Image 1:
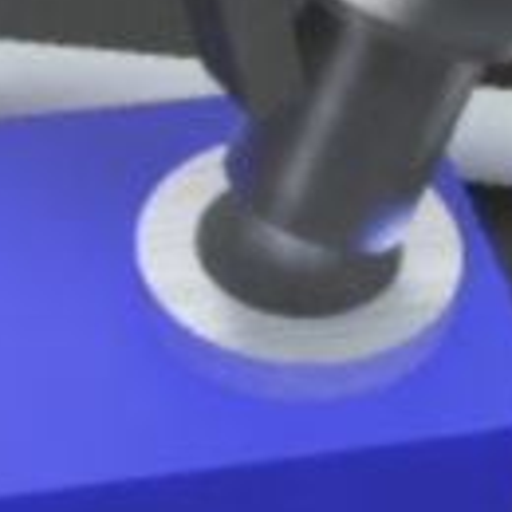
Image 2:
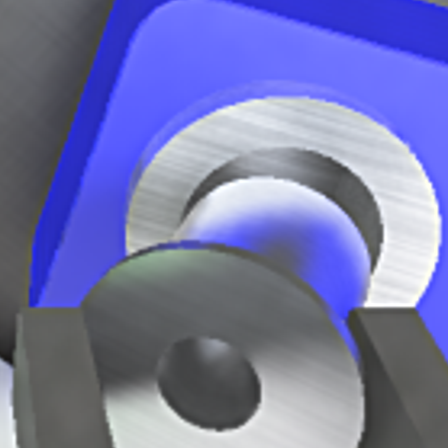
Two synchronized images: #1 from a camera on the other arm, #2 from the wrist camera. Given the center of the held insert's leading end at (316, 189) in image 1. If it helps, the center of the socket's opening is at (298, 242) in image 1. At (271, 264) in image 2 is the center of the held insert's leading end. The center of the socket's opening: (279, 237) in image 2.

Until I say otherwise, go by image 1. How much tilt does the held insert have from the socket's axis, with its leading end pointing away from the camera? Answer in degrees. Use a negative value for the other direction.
-10.5

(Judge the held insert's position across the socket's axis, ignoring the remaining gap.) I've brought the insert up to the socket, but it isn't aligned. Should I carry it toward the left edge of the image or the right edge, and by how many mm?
The left edge, 1.4 mm

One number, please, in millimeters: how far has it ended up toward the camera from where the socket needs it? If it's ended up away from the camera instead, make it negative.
-1.0 mm

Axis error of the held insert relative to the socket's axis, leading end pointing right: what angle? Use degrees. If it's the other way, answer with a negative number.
-15.6
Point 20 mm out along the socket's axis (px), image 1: (310, 100)
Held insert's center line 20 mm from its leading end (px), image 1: (384, 32)
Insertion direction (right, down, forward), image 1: [-0.01, 0.75, 0.67]
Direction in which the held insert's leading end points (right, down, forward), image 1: [-0.30, 0.80, 0.52]
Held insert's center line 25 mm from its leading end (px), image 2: (215, 370)
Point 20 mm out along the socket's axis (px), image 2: (304, 321)
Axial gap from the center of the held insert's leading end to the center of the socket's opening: 7.0 mm
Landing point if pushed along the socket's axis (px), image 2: (264, 237)
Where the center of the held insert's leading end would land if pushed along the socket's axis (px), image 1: (312, 236)

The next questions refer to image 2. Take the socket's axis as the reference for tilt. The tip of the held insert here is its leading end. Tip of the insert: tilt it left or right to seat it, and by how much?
Left by 17.8°

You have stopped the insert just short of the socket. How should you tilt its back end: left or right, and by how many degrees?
Right, 17.8°
